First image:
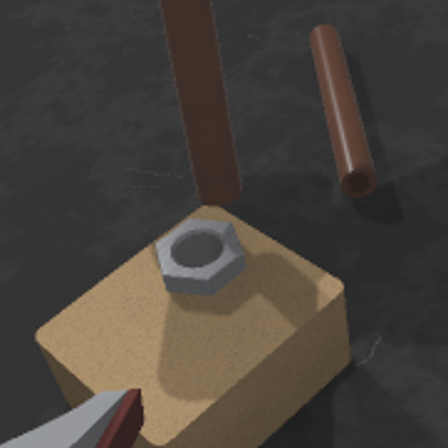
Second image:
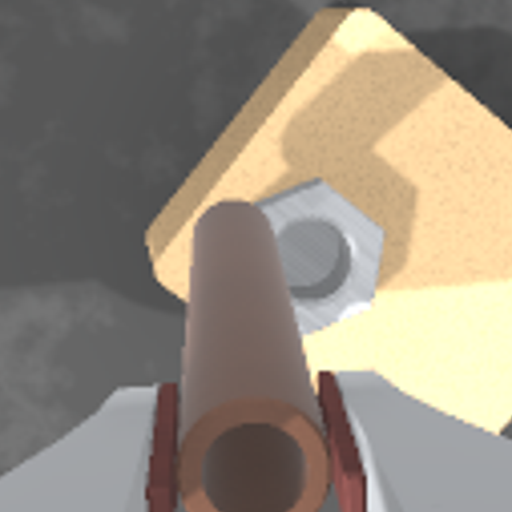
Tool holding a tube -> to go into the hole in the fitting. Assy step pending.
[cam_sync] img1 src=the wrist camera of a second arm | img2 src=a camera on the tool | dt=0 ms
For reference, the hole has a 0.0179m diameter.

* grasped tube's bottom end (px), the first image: (220,193)
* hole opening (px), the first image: (197,247)
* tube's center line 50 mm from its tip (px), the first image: (197,72)
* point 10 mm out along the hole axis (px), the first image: (192,227)
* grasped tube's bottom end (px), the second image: (233,239)
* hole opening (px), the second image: (312,261)
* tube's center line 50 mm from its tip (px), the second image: (238,295)
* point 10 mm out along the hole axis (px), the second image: (320,270)
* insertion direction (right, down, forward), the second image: [-0.18, -0.22, 0.96]
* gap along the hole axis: 10.1 mm
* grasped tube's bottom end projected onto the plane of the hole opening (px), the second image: (228,231)
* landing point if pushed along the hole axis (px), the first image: (224,213)

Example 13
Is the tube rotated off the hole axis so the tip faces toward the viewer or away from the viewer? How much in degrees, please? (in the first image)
toward, 5 degrees

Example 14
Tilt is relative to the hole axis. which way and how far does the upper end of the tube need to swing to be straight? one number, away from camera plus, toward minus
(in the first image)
-5°

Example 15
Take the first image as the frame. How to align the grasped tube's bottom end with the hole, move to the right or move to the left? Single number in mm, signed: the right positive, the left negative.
-12.4

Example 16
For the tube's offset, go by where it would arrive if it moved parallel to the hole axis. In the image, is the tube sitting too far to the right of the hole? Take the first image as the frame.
Yes

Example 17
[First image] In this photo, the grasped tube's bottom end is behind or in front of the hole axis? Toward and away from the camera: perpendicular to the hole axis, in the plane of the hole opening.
behind

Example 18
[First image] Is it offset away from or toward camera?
Away
